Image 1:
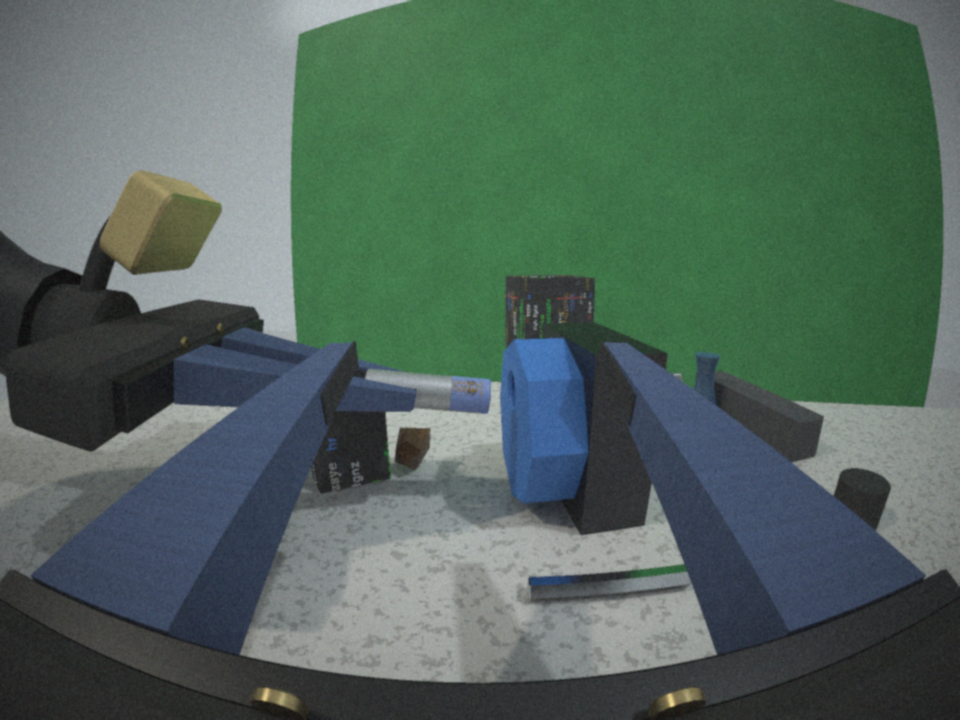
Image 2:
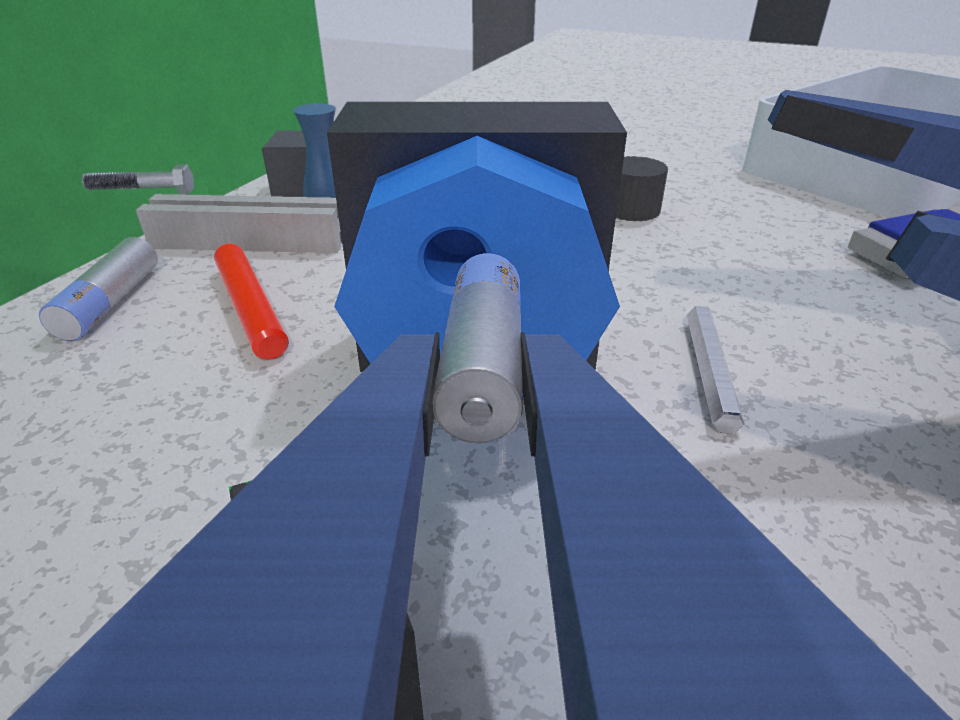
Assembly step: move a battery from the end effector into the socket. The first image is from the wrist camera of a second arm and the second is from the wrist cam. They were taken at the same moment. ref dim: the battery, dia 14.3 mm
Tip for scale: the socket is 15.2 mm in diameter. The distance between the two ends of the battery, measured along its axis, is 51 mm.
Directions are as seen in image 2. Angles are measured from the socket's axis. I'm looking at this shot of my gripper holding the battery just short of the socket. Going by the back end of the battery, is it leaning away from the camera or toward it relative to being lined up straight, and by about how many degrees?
Toward the camera, 6°
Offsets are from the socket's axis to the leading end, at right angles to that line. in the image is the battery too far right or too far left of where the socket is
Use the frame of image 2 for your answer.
too far right
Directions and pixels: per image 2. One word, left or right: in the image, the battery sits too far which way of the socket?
right
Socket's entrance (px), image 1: [511, 390]
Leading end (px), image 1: [489, 396]
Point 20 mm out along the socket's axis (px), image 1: [464, 392]
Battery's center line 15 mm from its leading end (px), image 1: [452, 393]
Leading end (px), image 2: [487, 283]
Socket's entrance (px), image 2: [455, 261]
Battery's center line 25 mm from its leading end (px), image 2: [483, 334]
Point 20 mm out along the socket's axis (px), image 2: [452, 305]
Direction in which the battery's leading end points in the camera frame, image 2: [0.05, -0.49, 0.87]
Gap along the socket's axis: 10.8 mm
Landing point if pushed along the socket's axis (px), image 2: [487, 260]
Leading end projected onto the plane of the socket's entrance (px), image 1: [514, 395]
